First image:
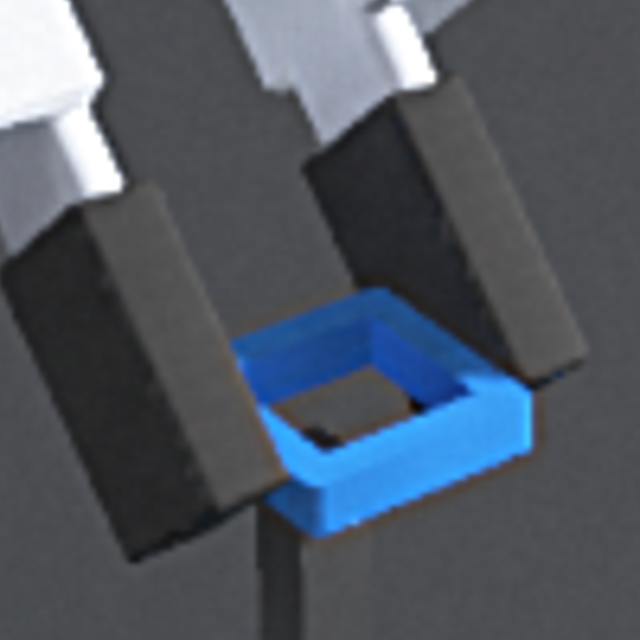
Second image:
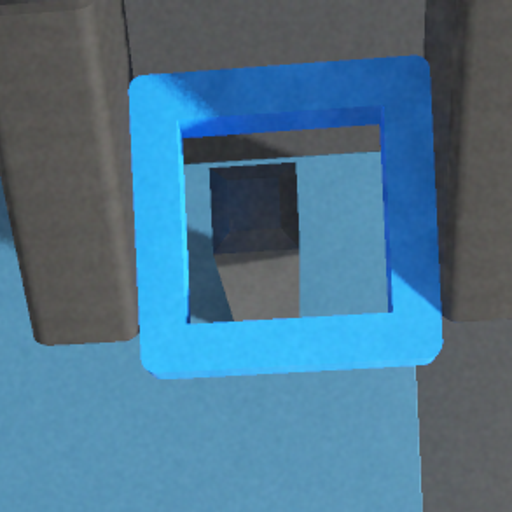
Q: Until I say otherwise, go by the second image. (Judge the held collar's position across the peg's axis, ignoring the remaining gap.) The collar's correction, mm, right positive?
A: -2.6 mm

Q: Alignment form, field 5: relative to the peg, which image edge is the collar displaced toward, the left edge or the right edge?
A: Right edge

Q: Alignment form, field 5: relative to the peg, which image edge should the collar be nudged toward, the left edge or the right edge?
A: Left edge

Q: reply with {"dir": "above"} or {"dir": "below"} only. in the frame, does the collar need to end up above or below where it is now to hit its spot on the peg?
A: {"dir": "above"}

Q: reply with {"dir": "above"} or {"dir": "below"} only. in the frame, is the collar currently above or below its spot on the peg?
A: {"dir": "below"}
